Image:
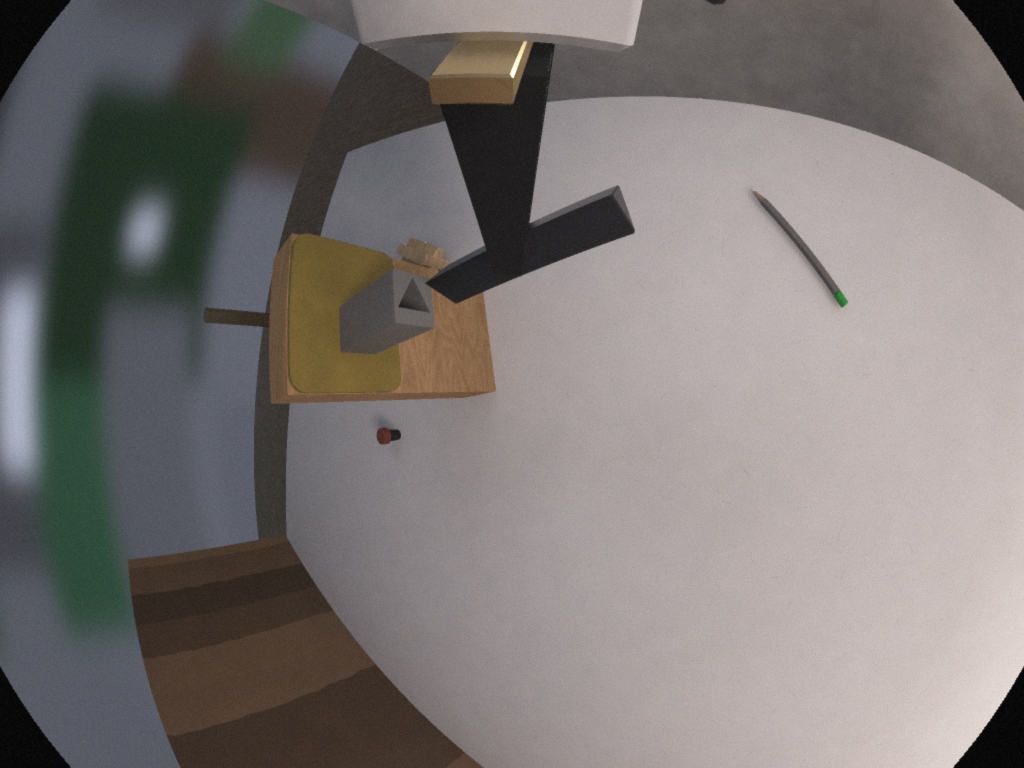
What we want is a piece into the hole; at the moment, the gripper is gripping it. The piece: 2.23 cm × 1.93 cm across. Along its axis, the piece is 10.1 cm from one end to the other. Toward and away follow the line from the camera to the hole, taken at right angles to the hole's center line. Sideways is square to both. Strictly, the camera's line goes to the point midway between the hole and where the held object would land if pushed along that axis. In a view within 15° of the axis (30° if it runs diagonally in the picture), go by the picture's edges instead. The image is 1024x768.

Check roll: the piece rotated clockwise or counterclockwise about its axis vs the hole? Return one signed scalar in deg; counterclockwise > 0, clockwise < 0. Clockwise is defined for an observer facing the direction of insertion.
-20

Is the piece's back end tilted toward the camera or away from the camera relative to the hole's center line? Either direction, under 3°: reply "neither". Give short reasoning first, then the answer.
If it were straight, the piece would be seen about 49° from end-on
It's seen about 49° from end-on
Its back end leans 49 - 49 = 0°
So: neither
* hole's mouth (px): x=413, y=298
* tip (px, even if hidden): x=442, y=284
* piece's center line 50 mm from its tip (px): x=518, y=247
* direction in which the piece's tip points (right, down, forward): [-0.79, 0.17, 0.59]
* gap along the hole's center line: 21.7 mm
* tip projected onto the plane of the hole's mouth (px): x=416, y=298
